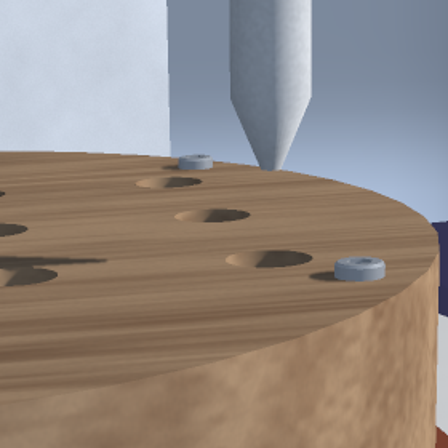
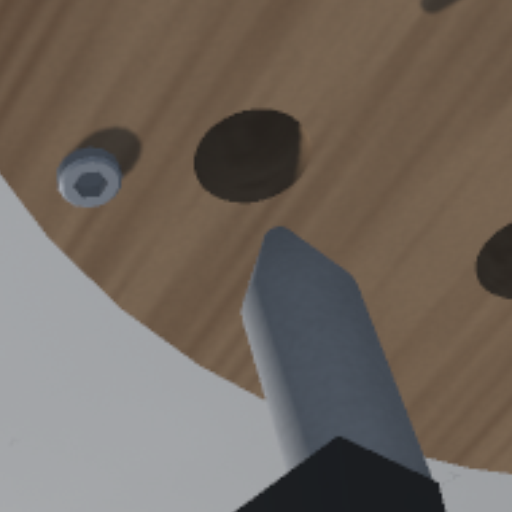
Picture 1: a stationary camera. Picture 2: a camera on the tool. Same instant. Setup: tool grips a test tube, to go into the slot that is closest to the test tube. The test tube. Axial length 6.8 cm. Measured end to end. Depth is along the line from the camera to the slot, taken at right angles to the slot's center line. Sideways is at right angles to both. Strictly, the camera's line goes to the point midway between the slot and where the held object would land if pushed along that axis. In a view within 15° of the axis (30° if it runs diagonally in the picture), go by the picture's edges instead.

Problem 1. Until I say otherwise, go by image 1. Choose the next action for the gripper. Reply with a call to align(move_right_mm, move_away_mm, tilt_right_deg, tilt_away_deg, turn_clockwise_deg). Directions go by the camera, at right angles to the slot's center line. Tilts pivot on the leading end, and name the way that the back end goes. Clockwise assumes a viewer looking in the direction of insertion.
align(-0.4, -0.1, 0, 0, 0)
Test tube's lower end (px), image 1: (270, 169)
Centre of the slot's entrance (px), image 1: (268, 258)
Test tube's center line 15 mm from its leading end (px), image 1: (270, 54)
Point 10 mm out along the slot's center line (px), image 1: (268, 185)
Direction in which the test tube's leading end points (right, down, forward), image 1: [0.04, 0.96, 0.28]
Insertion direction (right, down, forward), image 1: [0.05, 0.96, 0.27]
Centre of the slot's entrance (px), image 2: (252, 156)
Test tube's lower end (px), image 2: (277, 237)
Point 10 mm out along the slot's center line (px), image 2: (274, 220)
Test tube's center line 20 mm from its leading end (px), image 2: (329, 390)
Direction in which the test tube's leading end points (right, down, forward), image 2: [-0.04, -0.59, 0.81]
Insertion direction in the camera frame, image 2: [-0.05, -0.59, 0.81]
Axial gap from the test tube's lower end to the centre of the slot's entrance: 12.1 mm
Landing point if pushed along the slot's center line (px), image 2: (250, 159)
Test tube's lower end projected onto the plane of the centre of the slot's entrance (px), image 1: (271, 258)
